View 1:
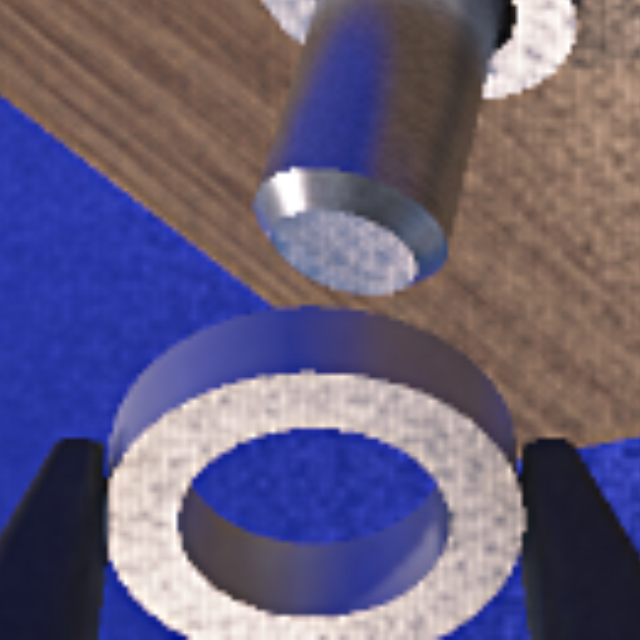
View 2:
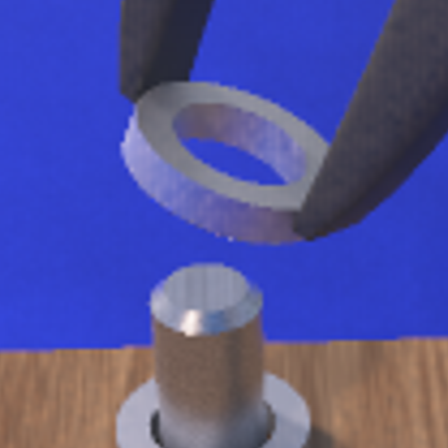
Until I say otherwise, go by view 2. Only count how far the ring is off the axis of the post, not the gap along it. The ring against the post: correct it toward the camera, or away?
toward the camera
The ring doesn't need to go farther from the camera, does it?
No, it doesn't.
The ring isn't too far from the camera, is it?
Yes, it is.
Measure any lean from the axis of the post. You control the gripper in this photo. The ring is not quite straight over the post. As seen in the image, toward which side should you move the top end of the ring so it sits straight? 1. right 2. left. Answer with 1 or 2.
2
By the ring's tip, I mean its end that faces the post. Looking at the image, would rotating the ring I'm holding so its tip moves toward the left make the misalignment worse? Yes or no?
Yes
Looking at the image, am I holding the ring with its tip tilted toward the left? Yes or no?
Yes
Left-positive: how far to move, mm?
3.4 mm
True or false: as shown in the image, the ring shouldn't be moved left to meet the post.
False
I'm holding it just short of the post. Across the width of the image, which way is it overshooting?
To the right.
